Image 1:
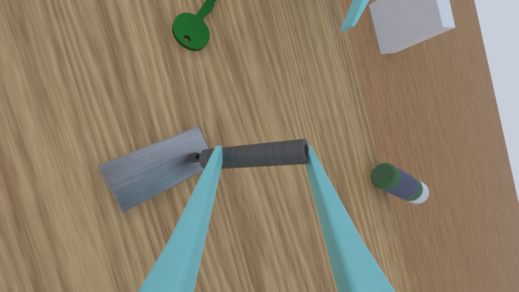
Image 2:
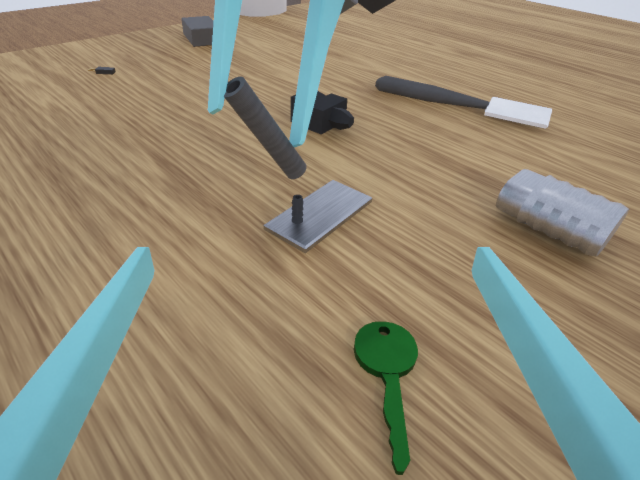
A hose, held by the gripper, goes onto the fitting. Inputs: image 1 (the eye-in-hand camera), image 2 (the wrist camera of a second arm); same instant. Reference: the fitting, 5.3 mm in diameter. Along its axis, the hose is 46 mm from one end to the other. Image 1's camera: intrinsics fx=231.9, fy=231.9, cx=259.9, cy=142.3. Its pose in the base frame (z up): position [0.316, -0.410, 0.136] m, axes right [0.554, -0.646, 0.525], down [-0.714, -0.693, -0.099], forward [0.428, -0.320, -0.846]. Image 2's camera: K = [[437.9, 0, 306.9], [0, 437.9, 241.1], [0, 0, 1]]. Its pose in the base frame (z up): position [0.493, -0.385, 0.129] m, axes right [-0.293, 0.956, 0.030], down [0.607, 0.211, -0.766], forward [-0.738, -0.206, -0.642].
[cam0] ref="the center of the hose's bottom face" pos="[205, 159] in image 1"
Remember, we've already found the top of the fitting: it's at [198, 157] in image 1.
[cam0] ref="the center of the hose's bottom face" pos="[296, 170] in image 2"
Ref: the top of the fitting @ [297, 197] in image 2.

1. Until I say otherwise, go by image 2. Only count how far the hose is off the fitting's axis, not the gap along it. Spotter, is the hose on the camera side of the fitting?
No
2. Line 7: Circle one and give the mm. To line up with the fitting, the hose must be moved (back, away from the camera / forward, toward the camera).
Forward, toward the camera, 1.6 mm
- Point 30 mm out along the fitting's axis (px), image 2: [299, 132]
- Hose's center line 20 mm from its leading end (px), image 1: [244, 156]
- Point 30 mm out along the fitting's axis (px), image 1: [221, 153]
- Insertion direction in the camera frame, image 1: [-0.52, 0.10, 0.85]
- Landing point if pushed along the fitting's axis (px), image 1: [197, 160]
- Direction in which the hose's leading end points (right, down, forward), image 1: [-0.90, 0.10, 0.43]
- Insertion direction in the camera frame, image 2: [-0.03, 0.77, 0.64]
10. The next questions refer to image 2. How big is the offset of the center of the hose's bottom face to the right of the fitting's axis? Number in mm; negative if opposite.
-0.6
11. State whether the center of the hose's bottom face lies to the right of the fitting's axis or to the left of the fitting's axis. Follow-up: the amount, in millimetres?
0.6 mm left
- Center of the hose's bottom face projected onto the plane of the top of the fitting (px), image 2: [296, 194]
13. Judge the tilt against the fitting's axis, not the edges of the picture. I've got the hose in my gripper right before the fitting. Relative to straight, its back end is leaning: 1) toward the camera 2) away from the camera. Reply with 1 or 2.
1
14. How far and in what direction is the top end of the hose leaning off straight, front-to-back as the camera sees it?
17° toward the camera
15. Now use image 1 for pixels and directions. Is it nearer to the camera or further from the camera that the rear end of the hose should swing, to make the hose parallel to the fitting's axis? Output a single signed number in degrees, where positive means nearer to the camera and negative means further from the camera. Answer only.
+32
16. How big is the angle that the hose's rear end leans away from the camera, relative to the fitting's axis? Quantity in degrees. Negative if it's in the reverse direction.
+32
